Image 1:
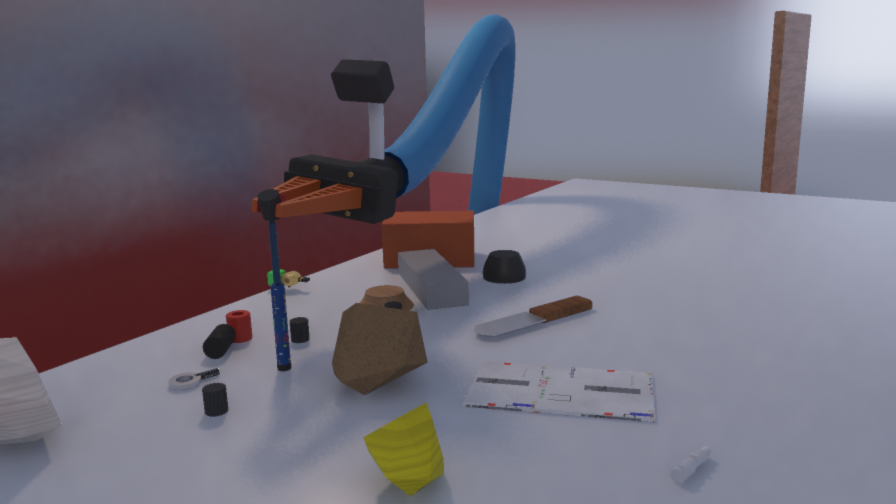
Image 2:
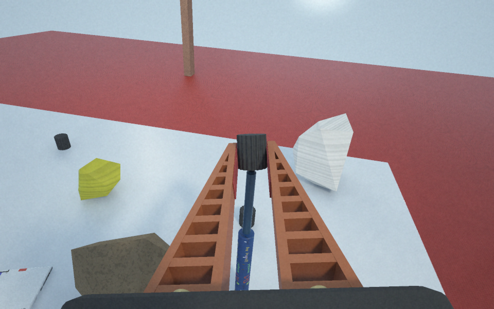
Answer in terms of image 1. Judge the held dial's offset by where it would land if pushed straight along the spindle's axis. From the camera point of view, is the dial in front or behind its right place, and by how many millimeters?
Behind, 2.7 mm

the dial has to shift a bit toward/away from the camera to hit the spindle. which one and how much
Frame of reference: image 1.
toward, 2.7 mm

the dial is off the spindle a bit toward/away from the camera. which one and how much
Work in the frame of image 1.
away, 2.7 mm

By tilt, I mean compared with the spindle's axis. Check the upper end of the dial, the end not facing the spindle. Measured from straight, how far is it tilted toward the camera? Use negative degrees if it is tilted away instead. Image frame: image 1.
22°

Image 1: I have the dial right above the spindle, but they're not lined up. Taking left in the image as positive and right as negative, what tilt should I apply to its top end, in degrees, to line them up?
-9°

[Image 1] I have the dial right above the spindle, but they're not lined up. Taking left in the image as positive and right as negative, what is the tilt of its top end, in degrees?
9°

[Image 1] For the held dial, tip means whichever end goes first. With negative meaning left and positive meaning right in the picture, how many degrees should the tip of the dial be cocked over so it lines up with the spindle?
-9°

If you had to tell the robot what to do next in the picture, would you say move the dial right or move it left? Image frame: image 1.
I'd say move it left.

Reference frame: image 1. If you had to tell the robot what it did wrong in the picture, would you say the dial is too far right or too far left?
I'd say it's too far right.
